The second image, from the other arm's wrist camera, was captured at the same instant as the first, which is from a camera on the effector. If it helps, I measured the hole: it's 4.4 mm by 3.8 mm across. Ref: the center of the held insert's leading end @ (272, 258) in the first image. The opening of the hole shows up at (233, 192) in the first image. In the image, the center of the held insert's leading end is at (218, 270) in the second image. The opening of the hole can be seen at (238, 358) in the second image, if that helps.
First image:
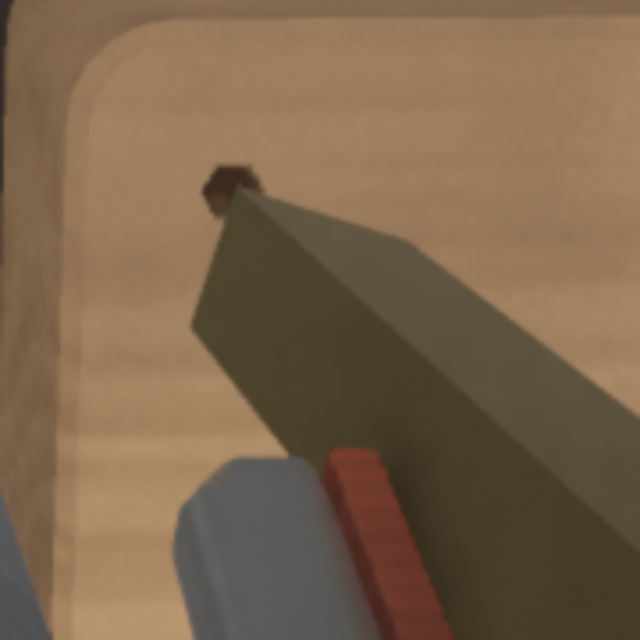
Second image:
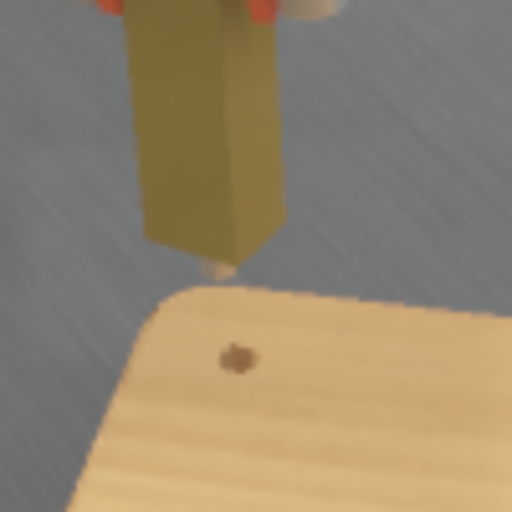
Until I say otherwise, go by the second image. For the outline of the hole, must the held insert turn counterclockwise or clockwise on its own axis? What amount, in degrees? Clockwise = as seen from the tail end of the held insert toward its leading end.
Counterclockwise, 18 deg

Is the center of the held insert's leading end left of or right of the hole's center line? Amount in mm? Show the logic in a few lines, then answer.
Leading end at (218, 270), hole at (238, 358)
Gap along the axis ≈ 11.0 mm
Pushed straight in, it lands at (226, 355)
Its miss has a component of 11.3 px left
Scale that way ≈ 10.08 px/mm
Offset = 11.3 / 10.08 = 1.1 mm
Answer: Left, 1.1 mm

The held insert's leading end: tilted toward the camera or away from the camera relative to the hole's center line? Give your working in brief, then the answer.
If it were straight, the held insert would be seen about 50° from end-on
It's seen about 56° from end-on
Its tail end leans 56 - 50 = 6° away from the camera, so its leading end points toward the camera
Answer: Toward

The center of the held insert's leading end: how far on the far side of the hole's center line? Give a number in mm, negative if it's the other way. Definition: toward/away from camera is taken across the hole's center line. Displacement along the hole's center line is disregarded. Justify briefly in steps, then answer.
The second image: leading end at (218, 270), hole at (238, 358)
The first image: leading end at (272, 258), hole at (233, 192)
Let g be the gap along the axis, d the offset away from the second image's camera, and s the offset to the right in the second image
s ≈ -1.1 mm
In the second image it looks 8.6 mm out along the axis: 0.74 g + 0.67 d = 8.6
In the first image it looks 4.3 mm out along the axis: 0.47 g - 0.81 d + 0.34 s = 4.3
Solving: g = 11.0 mm, d = 0.6 mm
Answer: 0.6
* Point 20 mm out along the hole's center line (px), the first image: (352, 331)
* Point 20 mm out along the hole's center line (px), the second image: (224, 200)
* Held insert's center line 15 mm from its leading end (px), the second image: (208, 136)
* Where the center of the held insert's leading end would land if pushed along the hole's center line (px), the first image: (214, 188)
